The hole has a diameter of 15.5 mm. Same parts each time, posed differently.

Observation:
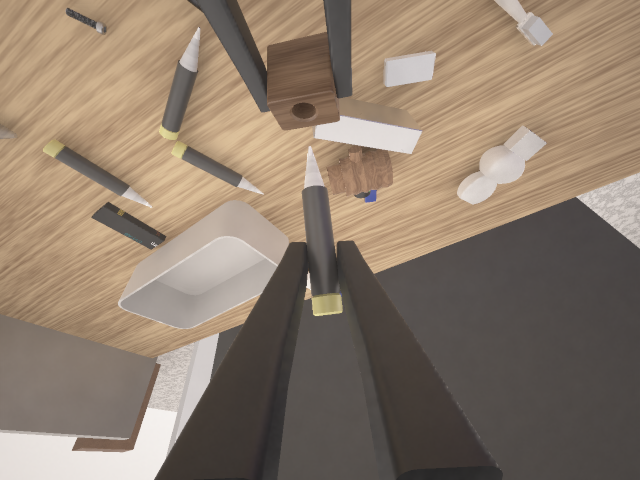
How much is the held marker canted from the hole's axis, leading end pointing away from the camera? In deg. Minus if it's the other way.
+4.3
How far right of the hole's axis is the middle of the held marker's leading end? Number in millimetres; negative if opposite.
+2.7
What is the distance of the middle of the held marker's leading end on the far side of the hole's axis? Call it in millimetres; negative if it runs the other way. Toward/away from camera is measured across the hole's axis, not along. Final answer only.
-6.3
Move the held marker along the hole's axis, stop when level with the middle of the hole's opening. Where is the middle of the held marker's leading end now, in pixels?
(308, 105)
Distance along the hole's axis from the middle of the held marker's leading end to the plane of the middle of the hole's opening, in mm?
27.9 mm

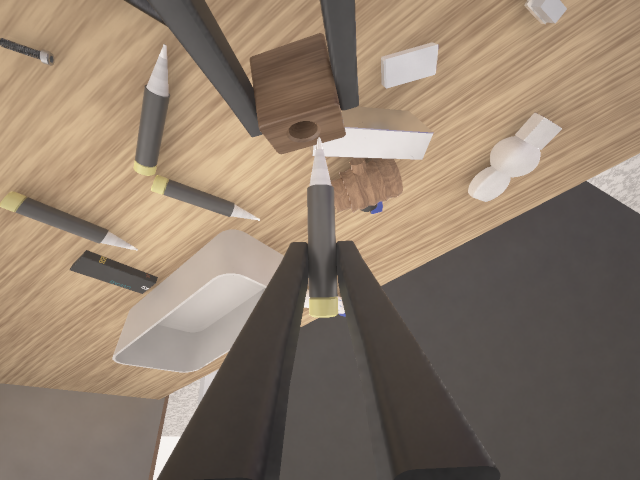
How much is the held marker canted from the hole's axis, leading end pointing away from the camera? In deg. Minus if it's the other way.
-4.1
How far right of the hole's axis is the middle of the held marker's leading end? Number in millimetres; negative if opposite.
+7.7
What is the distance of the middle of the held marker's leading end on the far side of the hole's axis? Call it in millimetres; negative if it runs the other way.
+7.4
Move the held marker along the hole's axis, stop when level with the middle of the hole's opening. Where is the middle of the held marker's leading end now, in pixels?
(319, 137)
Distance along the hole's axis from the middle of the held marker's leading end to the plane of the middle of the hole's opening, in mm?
0.3 mm

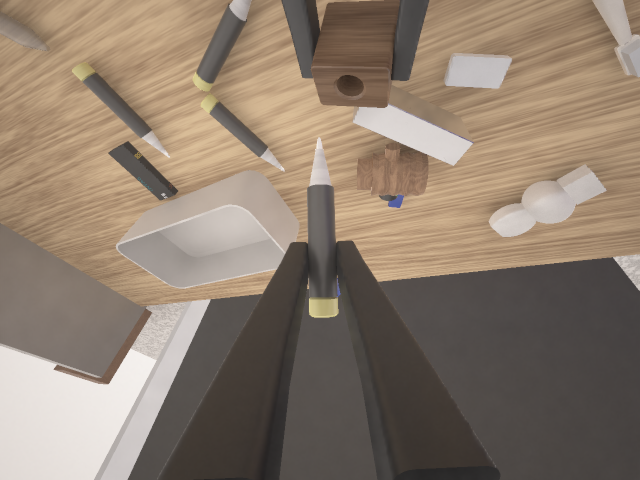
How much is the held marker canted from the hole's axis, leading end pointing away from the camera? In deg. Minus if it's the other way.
-1.3
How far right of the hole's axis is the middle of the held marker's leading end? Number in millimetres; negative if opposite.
-10.5
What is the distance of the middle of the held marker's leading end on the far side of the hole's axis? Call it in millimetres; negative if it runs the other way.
+6.6
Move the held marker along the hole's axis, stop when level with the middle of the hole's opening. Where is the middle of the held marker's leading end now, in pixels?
(329, 91)
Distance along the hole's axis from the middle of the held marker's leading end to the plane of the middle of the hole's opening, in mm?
30.0 mm

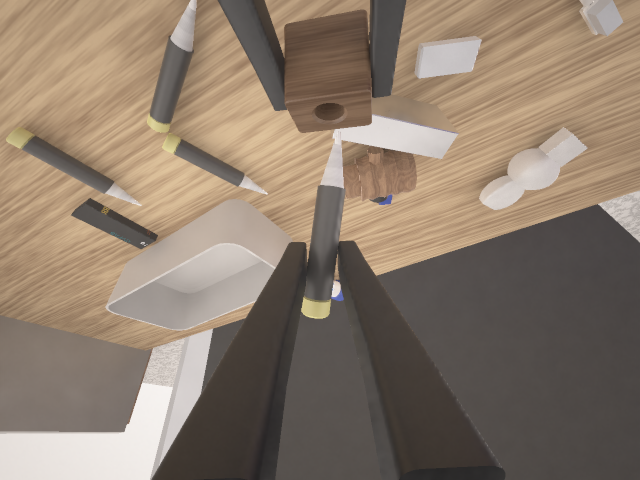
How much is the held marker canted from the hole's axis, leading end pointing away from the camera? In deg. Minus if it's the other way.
-9.6
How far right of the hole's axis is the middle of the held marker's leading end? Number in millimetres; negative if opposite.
+4.7
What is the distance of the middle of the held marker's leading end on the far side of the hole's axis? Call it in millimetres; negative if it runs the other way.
+2.1
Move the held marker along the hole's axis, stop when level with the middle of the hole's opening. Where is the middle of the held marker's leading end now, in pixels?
(338, 116)
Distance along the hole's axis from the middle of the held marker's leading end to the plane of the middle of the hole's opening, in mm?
8.3 mm

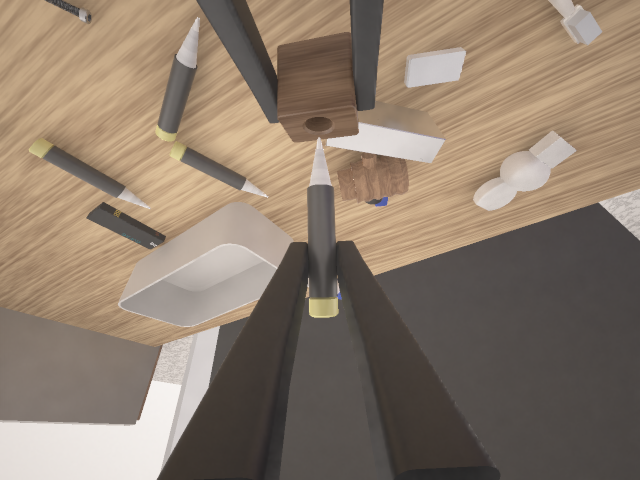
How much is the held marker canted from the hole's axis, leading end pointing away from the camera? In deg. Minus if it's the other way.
0.0
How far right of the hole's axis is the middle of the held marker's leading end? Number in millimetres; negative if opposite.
0.0
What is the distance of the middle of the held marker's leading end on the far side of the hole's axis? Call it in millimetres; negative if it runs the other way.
0.0
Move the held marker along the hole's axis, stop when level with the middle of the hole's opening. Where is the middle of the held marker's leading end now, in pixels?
(318, 126)
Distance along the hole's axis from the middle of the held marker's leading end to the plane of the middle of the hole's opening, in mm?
7.0 mm

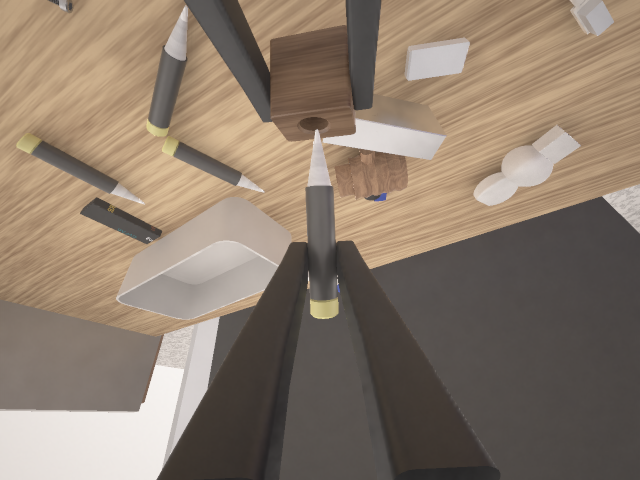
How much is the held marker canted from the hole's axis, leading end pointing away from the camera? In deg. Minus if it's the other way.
-7.3
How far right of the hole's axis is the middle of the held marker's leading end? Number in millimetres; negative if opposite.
+1.4
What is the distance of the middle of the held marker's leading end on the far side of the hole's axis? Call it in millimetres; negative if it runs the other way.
-6.1
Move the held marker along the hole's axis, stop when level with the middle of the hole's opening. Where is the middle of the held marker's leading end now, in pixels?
(316, 120)
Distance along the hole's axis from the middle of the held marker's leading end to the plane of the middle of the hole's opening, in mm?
5.4 mm

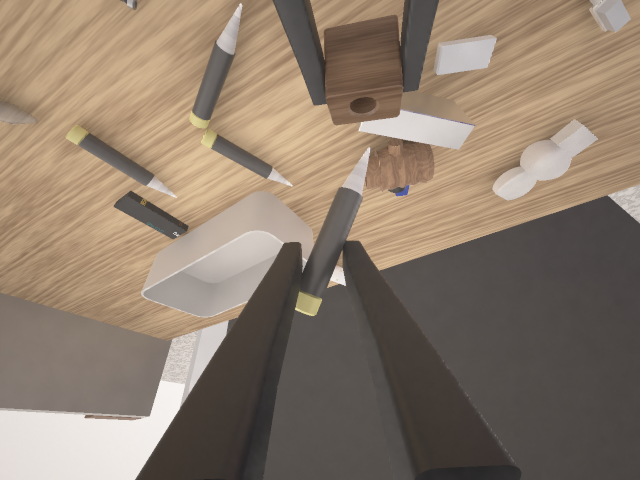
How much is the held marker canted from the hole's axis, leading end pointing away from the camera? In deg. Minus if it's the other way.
+6.6
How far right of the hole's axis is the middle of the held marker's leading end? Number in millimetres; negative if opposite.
+2.2
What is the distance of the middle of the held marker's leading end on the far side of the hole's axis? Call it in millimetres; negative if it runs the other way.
-0.2
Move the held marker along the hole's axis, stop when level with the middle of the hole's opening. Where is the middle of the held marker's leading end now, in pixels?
(367, 106)
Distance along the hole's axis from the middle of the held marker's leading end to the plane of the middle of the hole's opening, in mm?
25.3 mm

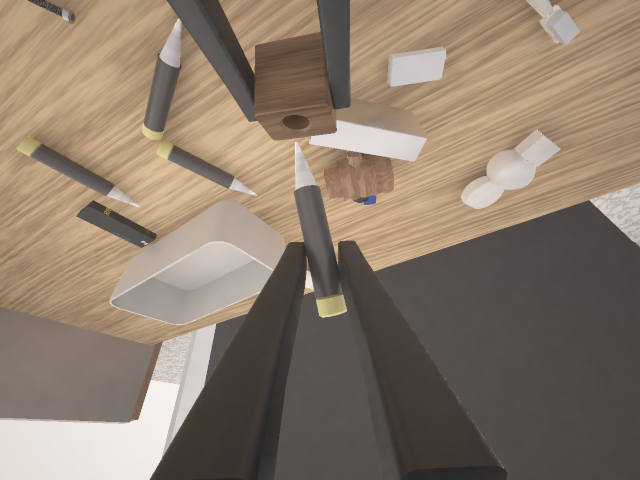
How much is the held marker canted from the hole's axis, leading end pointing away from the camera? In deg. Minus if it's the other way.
+3.2
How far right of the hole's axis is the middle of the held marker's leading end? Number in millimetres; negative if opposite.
-0.1
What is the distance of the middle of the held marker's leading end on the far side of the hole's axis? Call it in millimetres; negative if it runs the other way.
0.0
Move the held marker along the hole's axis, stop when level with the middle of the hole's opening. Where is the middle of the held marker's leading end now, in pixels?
(296, 124)
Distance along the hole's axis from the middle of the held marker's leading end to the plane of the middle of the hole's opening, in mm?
10.9 mm
